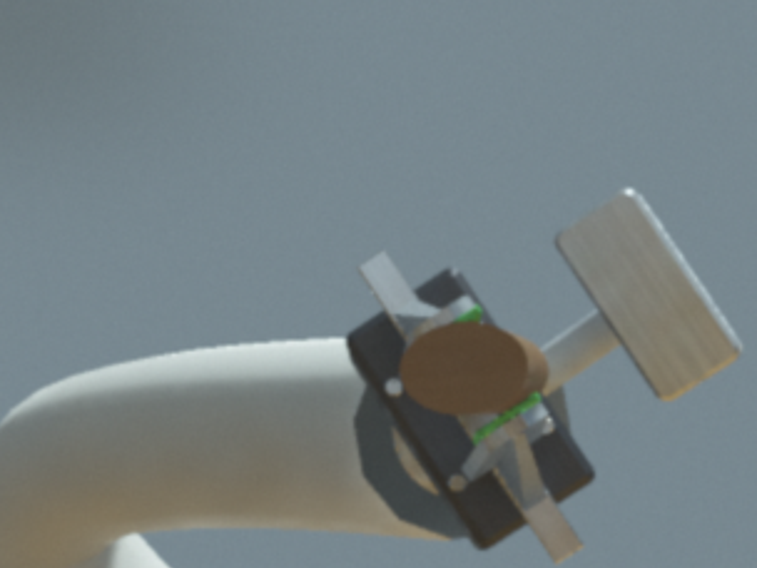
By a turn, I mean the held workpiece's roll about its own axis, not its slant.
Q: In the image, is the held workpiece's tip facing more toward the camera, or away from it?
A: Toward

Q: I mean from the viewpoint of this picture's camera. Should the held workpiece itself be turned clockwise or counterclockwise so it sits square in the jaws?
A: Counterclockwise
